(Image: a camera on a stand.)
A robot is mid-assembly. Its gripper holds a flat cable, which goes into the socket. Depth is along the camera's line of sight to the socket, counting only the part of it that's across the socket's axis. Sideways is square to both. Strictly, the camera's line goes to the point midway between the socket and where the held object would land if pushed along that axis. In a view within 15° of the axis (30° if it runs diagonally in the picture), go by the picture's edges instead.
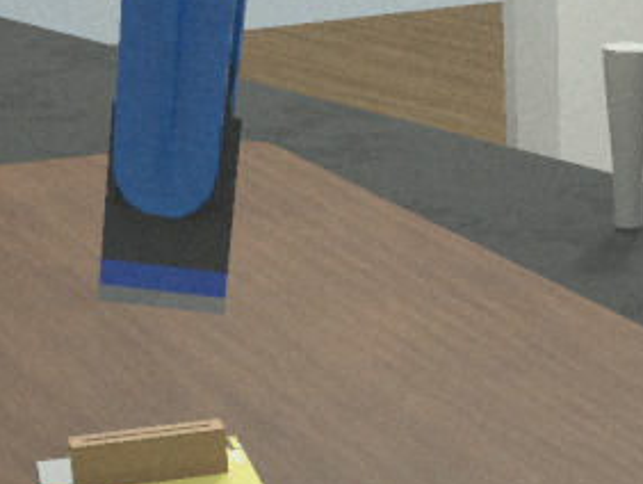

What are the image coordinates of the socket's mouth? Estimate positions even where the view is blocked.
(147, 432)
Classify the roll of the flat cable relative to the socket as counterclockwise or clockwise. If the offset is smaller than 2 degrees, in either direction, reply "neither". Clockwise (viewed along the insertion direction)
clockwise
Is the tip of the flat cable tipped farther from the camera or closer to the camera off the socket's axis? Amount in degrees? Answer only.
2 degrees closer
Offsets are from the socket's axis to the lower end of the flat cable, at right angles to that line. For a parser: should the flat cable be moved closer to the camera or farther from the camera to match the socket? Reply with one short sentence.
It should be moved closer to the camera.
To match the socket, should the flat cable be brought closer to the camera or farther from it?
Closer
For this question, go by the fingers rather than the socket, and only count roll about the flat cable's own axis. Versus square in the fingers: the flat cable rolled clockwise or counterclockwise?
counterclockwise
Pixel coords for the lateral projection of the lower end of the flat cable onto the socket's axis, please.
(135, 313)
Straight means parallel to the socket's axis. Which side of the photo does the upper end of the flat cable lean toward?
The right.
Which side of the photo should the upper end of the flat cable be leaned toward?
The left.
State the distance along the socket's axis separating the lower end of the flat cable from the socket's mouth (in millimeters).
30
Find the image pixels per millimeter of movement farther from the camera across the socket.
1.5
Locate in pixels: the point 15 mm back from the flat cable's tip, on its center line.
(166, 245)
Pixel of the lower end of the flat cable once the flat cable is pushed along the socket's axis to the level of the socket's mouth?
(172, 426)
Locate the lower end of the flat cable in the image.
(161, 307)
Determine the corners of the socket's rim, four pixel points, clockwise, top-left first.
(83, 439), (208, 424), (209, 425), (84, 441)
